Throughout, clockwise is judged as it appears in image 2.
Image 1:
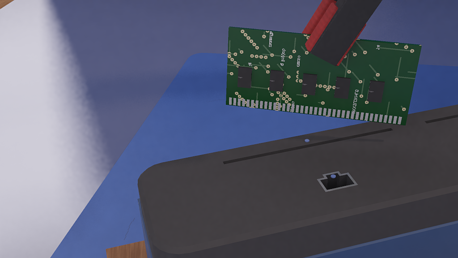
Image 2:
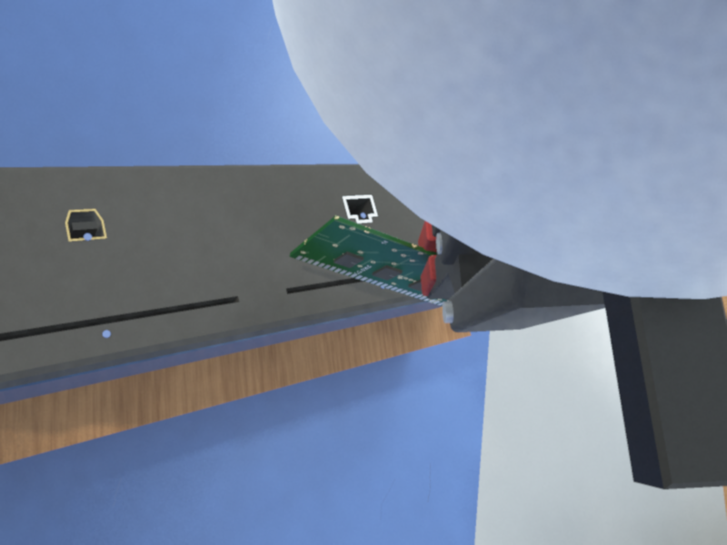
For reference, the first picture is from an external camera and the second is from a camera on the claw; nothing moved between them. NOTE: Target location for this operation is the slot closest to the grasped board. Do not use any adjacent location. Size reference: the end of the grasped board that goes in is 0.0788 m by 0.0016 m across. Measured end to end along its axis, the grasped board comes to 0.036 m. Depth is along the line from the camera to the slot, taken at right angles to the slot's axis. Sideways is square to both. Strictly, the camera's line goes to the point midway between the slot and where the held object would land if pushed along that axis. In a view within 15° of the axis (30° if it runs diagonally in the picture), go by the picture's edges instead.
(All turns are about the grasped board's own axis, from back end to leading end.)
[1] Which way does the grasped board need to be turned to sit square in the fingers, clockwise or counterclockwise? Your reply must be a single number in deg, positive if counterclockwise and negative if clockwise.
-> +13

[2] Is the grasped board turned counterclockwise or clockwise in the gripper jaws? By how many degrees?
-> Clockwise, 13°
